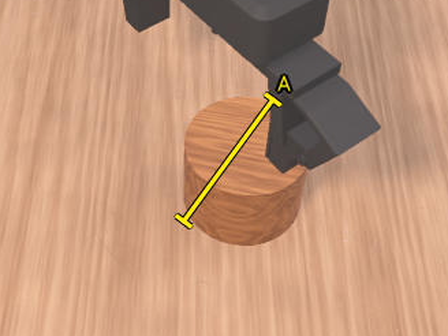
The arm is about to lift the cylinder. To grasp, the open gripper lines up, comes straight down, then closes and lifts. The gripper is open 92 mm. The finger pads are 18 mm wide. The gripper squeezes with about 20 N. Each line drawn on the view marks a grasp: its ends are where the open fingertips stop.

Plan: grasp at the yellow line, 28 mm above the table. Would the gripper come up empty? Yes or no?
No
